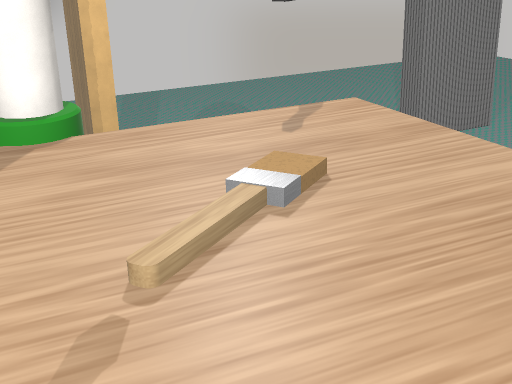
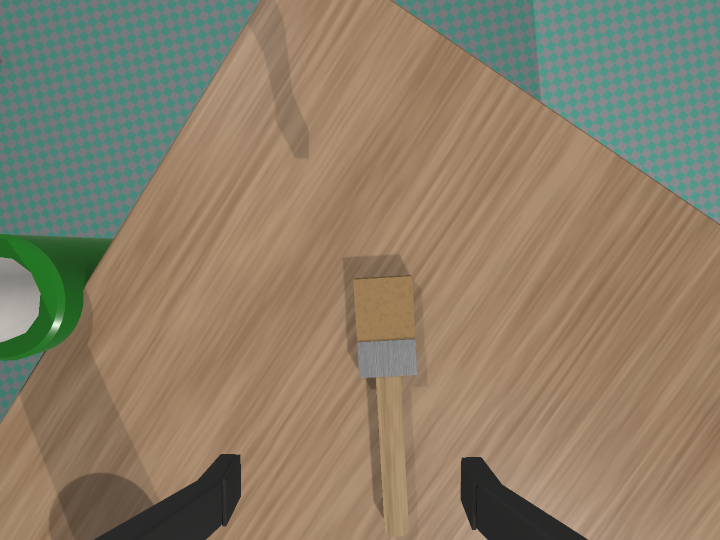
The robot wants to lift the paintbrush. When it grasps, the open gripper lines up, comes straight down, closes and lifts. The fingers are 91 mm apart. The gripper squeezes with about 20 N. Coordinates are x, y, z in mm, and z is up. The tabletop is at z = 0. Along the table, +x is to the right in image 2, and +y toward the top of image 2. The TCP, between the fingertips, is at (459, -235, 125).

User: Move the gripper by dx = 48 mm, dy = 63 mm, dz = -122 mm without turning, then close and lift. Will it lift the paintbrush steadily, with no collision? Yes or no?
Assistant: No

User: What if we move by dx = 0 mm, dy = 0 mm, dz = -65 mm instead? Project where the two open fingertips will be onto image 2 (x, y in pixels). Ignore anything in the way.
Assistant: (277, 407) and (431, 409)

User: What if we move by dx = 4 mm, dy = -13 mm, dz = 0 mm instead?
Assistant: (250, 504) and (468, 507)

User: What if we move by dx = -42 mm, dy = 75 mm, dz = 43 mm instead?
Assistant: (44, 315) and (358, 318)

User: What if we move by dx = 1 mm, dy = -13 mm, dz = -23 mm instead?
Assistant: (259, 471) and (449, 474)

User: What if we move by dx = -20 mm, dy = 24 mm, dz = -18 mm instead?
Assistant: (209, 401) and (406, 403)

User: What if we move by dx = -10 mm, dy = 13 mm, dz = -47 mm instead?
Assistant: (251, 398) and (420, 400)

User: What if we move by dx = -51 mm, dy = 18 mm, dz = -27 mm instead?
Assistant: (154, 404) and (341, 406)
